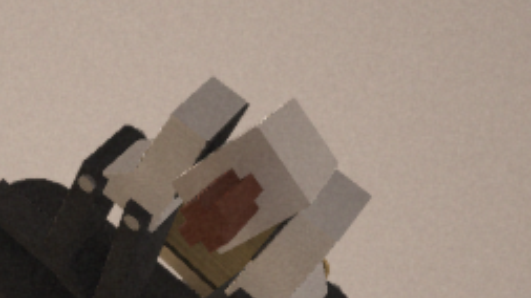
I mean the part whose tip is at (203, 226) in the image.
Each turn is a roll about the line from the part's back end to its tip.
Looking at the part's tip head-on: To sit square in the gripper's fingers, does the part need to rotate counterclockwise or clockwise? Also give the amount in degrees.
counterclockwise, 18.9°
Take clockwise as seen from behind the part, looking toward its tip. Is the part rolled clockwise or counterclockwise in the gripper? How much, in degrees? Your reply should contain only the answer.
counterclockwise, 18.9°
